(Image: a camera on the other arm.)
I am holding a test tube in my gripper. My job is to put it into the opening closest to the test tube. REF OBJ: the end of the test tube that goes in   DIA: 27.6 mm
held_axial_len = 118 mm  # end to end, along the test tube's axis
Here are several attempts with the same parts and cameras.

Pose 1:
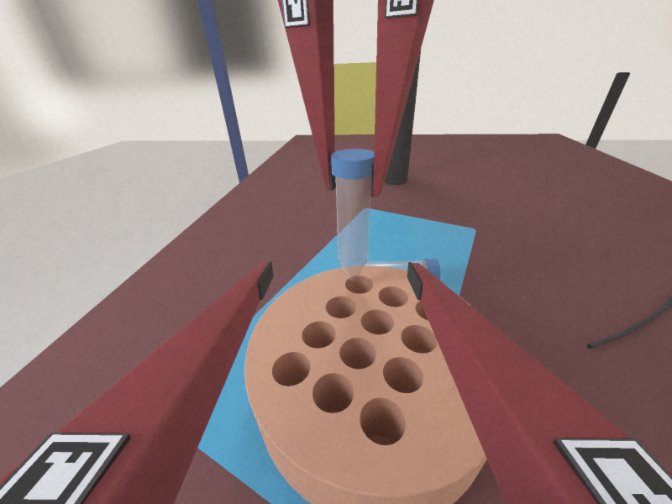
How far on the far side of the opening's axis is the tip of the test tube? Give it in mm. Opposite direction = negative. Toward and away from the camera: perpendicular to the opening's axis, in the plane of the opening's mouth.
-4.2

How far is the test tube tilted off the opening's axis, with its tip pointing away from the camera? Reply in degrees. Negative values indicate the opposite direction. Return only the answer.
0

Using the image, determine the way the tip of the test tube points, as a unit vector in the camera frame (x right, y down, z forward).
[0.03, 0.83, 0.56]

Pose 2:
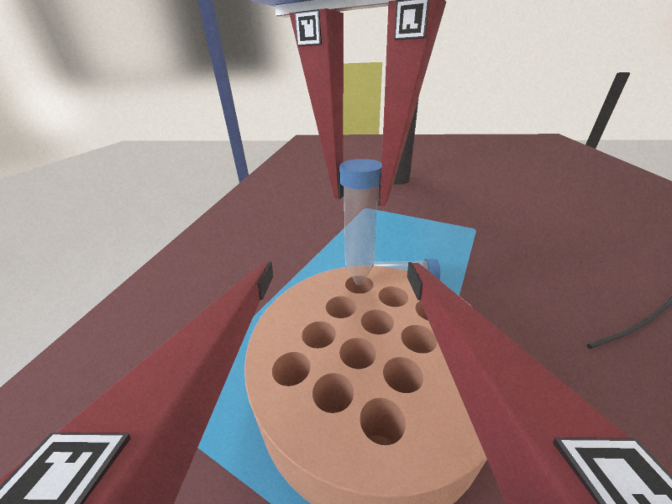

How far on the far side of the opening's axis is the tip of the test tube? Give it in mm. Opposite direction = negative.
0.0

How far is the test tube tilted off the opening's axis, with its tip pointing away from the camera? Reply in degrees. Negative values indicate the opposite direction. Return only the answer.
0

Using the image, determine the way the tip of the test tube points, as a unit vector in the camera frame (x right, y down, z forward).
[0.03, 0.83, 0.56]

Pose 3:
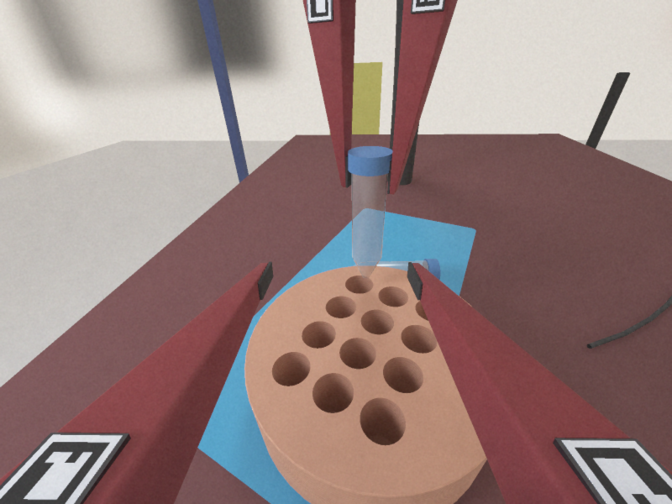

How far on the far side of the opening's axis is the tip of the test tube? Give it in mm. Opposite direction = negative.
-2.3

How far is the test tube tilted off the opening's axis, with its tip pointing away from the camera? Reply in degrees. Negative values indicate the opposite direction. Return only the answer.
0

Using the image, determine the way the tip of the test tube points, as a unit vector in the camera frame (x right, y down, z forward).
[0.03, 0.83, 0.56]

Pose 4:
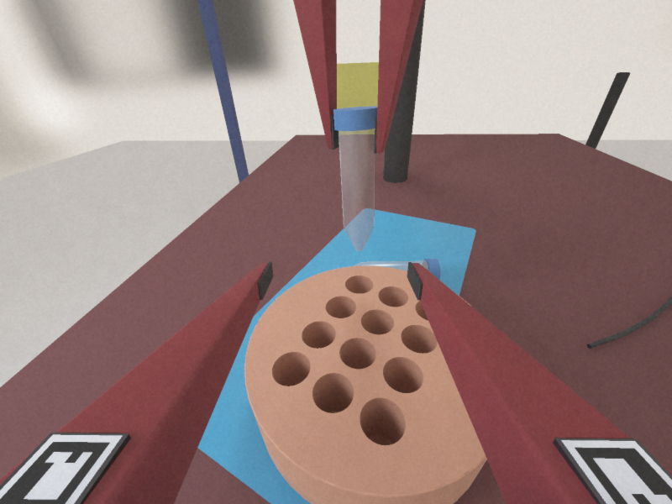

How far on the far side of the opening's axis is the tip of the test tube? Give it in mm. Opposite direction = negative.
2.8

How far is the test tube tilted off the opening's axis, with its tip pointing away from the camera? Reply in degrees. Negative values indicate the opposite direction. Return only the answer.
-4

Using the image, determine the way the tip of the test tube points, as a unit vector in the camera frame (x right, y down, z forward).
[0.06, 0.87, 0.50]

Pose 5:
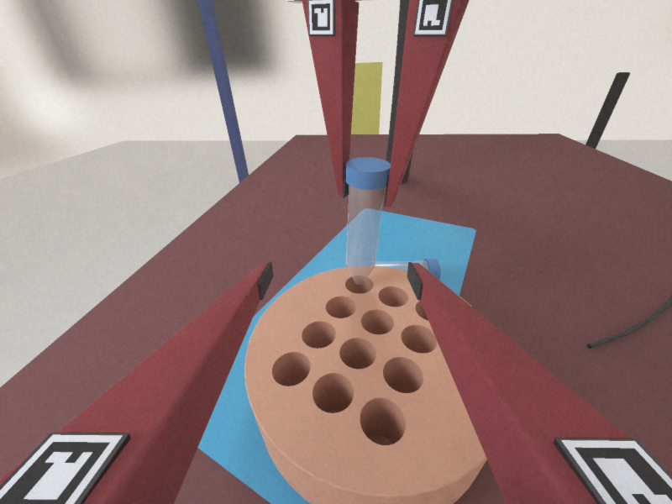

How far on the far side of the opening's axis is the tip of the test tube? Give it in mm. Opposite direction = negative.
-2.3

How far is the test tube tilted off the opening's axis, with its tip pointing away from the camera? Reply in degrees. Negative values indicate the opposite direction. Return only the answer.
2

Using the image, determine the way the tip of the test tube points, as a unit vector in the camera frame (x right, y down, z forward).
[-0.01, 0.81, 0.59]

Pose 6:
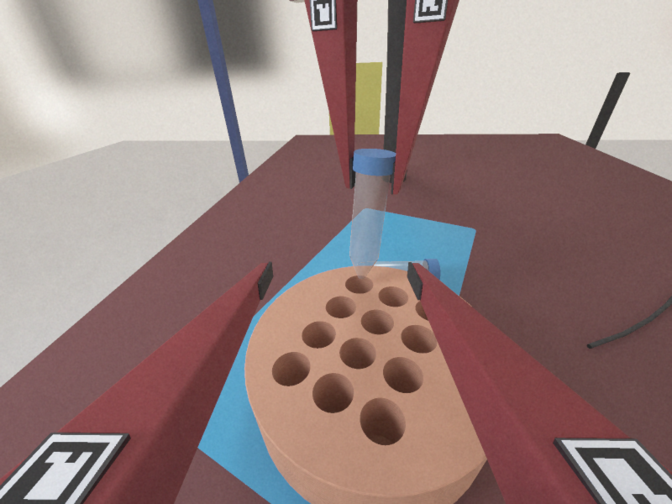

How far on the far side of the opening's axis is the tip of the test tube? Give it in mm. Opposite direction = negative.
-0.2

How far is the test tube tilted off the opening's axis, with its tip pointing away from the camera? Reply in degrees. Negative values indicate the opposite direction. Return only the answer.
-3

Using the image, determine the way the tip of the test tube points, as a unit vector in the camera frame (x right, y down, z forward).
[-0.04, 0.86, 0.51]

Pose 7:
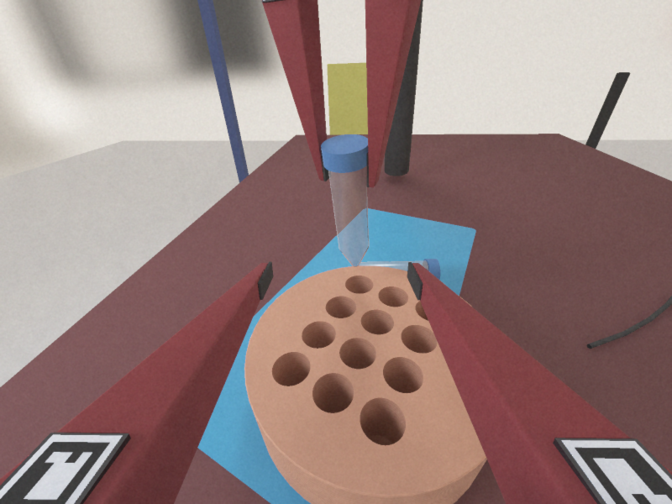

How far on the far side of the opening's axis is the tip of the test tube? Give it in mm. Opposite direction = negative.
1.4

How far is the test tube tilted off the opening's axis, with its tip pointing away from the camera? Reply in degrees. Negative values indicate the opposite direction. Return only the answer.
9

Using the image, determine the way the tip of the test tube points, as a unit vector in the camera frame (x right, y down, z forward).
[0.11, 0.73, 0.67]

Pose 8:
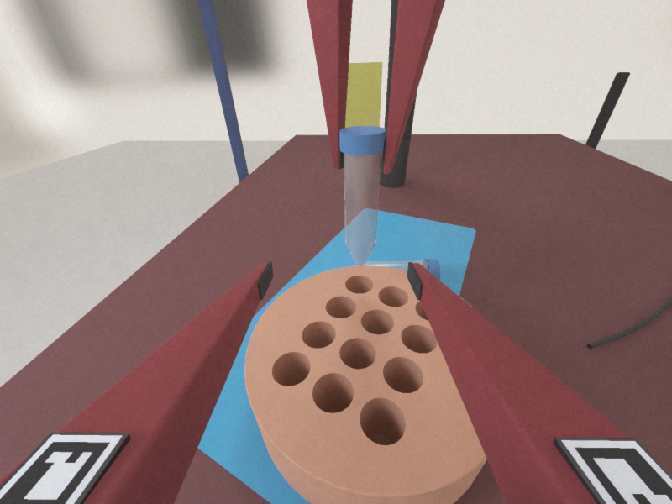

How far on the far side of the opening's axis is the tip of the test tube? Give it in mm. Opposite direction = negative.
-2.5

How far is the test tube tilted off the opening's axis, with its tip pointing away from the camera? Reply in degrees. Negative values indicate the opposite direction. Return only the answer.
0

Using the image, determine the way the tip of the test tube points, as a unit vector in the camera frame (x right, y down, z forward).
[0.03, 0.83, 0.56]
